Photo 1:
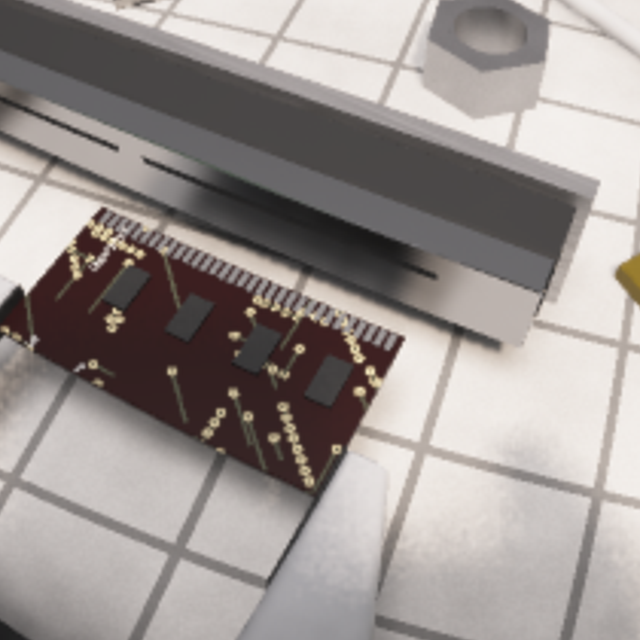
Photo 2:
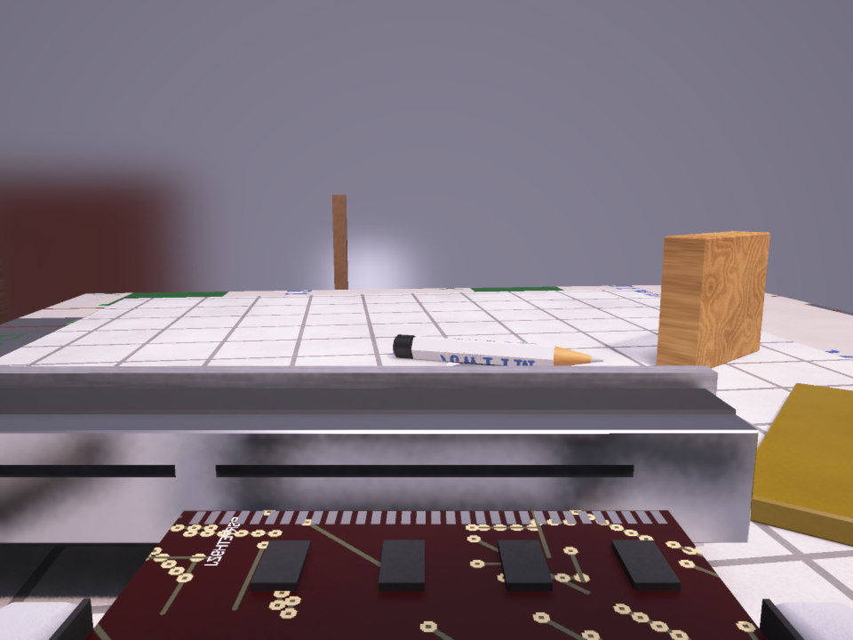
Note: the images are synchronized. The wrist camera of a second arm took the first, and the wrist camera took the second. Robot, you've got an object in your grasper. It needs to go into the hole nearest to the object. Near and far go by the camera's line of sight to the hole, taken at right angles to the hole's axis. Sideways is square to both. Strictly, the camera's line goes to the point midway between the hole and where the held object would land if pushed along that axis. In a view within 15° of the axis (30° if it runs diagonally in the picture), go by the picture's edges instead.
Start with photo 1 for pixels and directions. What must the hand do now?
It's lined up and straight, so push it straight in.
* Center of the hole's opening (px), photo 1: [280, 215]
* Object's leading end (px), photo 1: [243, 270]
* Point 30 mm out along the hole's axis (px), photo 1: [201, 328]
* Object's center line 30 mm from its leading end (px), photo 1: [157, 393]
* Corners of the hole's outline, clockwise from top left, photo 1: [145, 157], [434, 272], [432, 279], [146, 163]
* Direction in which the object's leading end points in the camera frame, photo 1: [0.46, -0.62, 0.63]
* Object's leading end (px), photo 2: [426, 515]
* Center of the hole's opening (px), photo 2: [424, 471]
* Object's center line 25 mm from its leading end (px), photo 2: [426, 632]
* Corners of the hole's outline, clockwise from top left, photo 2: [220, 464], [629, 464], [628, 477], [220, 477]
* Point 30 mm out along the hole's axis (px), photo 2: [424, 575]
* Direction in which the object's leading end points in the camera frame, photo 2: [0.00, -0.18, 0.98]
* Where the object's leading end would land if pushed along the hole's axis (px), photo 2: [426, 470]
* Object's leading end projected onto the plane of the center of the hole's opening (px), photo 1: [281, 216]
